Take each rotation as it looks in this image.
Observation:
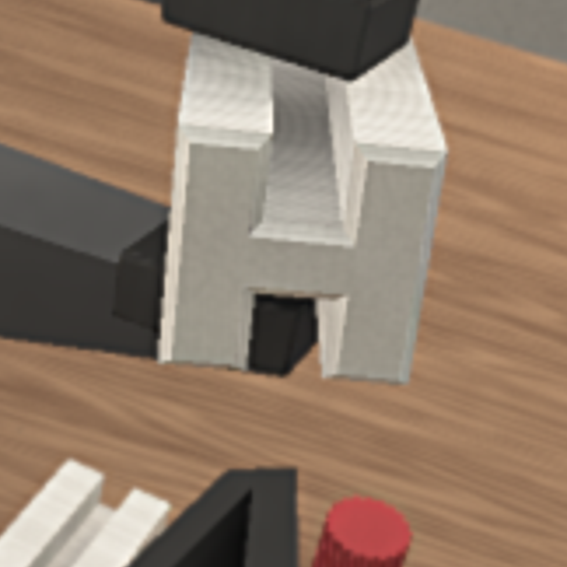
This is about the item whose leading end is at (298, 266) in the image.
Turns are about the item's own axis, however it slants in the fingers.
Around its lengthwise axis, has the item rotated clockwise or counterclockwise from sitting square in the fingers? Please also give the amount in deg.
5.1° counterclockwise
